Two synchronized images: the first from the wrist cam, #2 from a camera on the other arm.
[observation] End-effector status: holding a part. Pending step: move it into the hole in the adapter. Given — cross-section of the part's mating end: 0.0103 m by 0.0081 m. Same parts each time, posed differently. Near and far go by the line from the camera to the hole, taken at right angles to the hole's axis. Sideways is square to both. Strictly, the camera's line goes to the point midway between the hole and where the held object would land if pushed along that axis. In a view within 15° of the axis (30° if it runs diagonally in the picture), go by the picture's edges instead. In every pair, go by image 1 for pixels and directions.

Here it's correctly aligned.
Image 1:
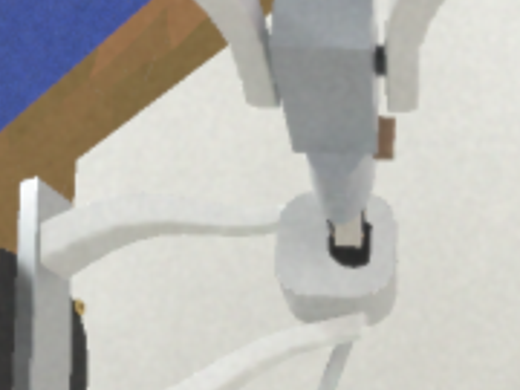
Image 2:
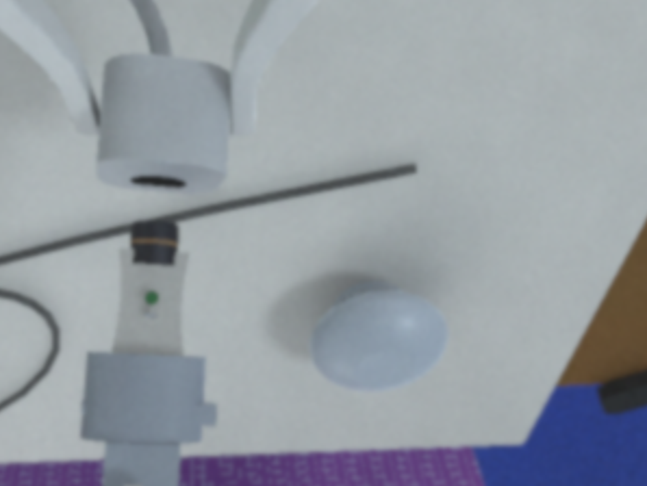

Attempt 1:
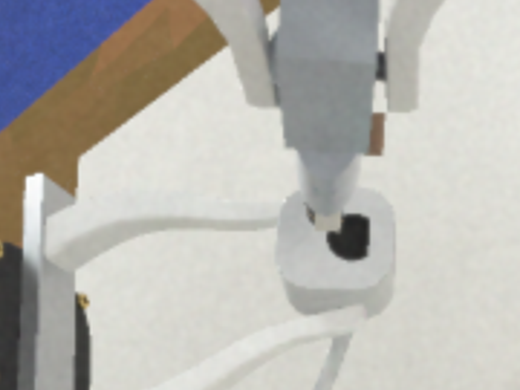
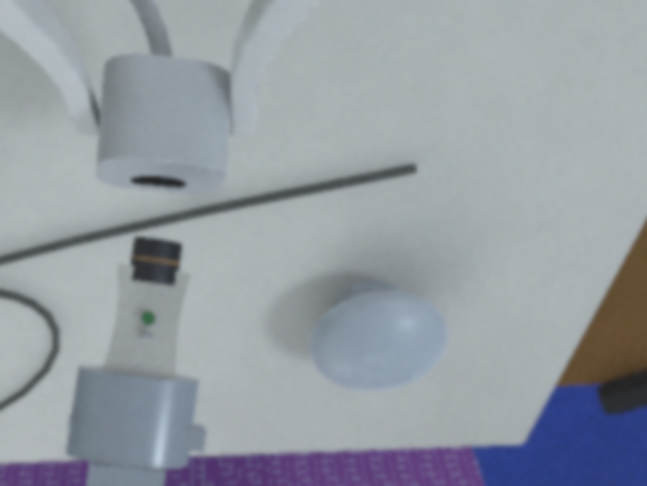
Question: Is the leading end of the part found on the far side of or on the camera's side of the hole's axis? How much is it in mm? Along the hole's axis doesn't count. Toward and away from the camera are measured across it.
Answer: Far side, 1.5 mm

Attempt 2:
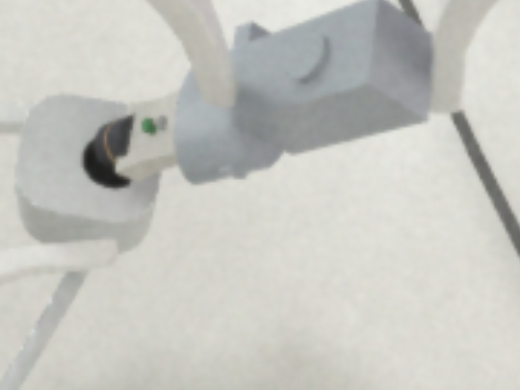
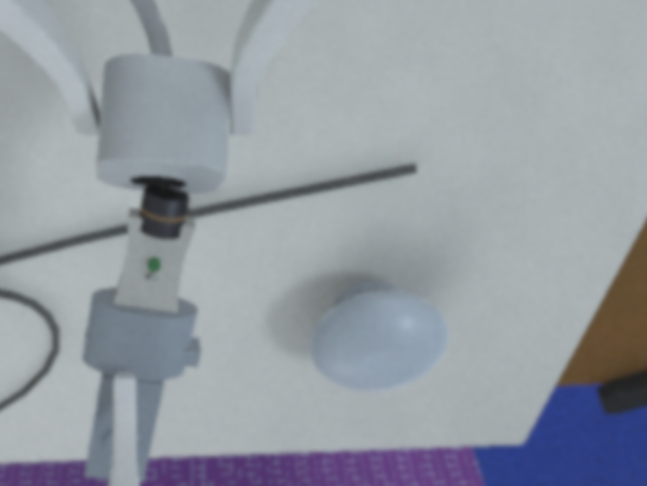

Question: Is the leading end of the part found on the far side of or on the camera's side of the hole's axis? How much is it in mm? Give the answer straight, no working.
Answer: Far side, 2.0 mm

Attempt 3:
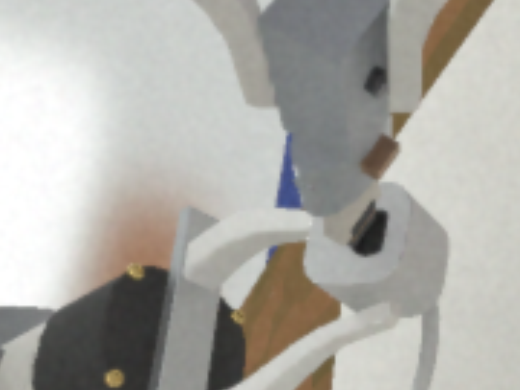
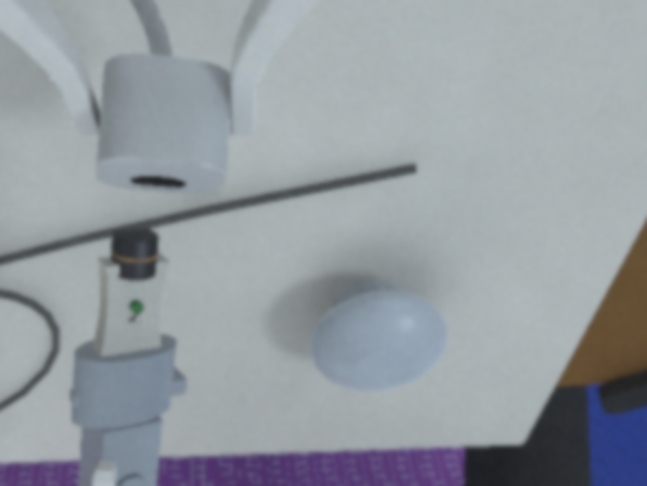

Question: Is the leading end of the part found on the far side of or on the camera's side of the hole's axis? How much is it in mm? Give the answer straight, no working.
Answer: Camera's side, 4.7 mm

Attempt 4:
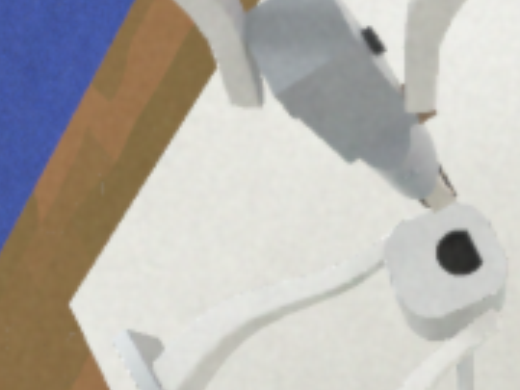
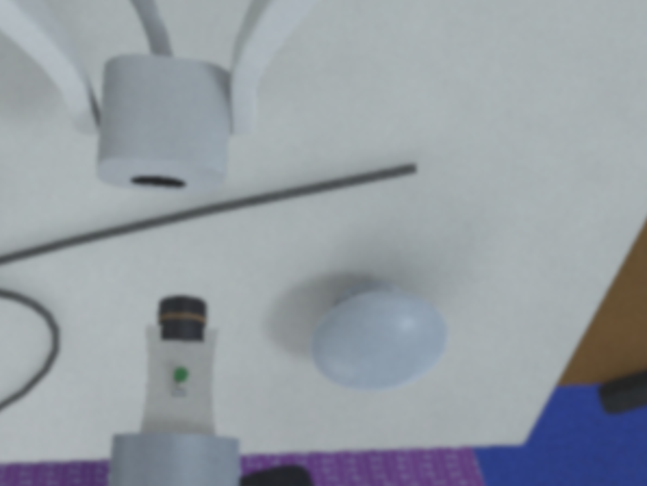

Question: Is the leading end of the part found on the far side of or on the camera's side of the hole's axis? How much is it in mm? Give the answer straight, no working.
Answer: Far side, 5.6 mm

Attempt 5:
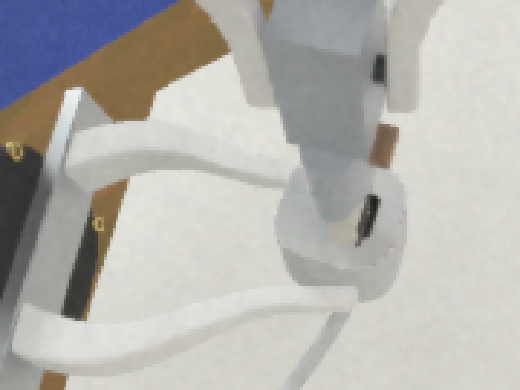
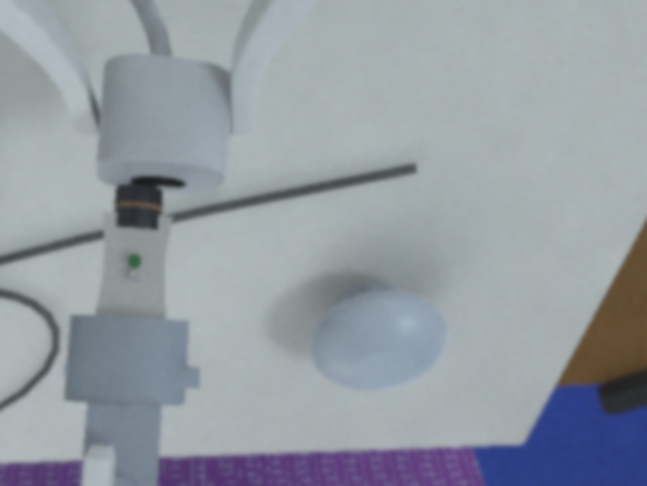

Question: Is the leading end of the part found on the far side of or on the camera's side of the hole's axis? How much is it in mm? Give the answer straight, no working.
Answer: Camera's side, 3.6 mm
